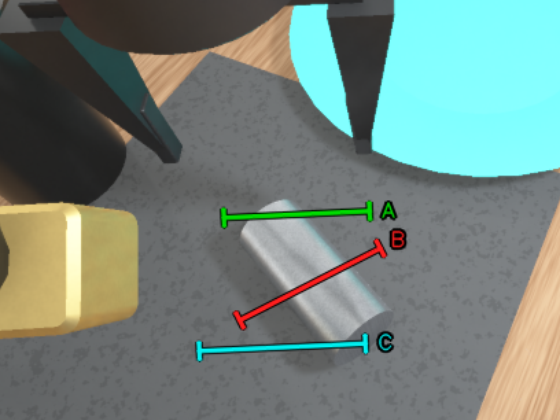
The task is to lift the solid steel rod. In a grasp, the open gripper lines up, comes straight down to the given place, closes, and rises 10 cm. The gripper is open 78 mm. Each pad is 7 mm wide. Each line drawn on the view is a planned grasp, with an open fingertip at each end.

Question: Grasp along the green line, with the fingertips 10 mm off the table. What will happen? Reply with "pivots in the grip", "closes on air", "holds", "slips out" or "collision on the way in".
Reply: slips out
